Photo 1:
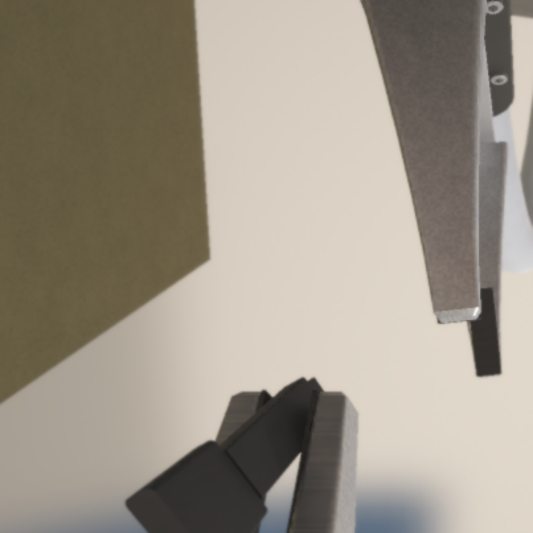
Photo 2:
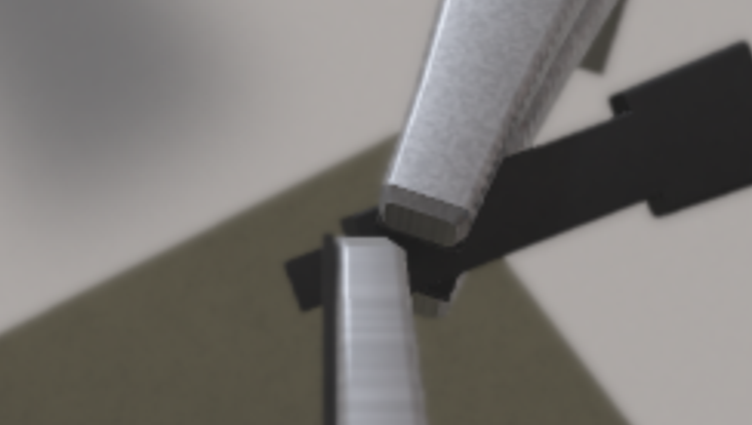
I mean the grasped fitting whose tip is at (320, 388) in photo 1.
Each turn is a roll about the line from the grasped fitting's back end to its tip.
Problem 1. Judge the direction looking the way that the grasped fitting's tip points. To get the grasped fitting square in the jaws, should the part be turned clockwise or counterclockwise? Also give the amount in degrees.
29° clockwise
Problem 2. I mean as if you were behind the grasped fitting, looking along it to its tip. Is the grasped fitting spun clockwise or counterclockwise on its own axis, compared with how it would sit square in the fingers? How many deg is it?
29° counterclockwise
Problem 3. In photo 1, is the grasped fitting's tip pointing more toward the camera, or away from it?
away
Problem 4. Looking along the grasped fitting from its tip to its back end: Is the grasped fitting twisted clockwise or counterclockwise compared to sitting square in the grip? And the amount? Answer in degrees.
29° clockwise
